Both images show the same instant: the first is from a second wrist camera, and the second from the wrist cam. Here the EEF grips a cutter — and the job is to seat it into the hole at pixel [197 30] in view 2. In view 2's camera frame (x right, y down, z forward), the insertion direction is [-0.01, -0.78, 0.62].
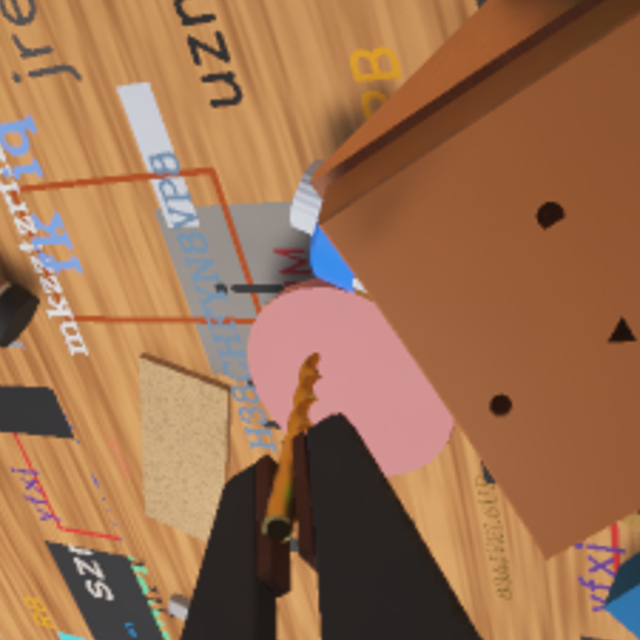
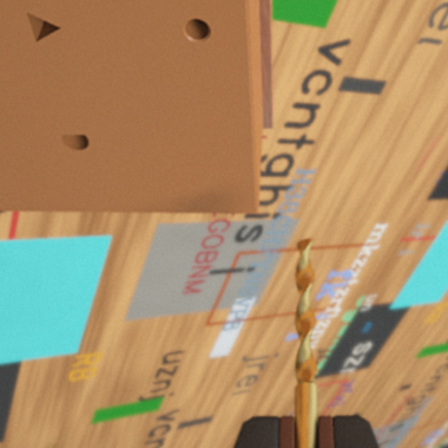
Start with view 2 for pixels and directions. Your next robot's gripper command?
Move the cutter 20.0 mm left and 28.1 mm closer to the camera. Then push it straight in.
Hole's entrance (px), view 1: [501, 405]
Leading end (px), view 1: [313, 362]
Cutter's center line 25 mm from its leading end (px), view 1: [299, 429]
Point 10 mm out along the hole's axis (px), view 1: [506, 429]
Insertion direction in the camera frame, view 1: [0.25, -0.45, 0.86]
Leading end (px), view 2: [305, 241]
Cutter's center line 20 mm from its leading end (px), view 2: [305, 338]
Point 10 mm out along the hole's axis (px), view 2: [191, 69]
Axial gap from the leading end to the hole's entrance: 18.9 mm
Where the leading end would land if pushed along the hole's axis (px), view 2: [304, 166]
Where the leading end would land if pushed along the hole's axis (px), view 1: [321, 322]

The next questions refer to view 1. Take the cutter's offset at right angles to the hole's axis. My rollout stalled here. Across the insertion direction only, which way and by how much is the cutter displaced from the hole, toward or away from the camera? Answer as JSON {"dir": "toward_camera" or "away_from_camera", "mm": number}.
{"dir": "toward_camera", "mm": 15.9}

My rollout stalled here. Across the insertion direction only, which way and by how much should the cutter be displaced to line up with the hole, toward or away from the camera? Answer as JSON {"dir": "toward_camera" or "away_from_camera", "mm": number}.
{"dir": "away_from_camera", "mm": 15.9}
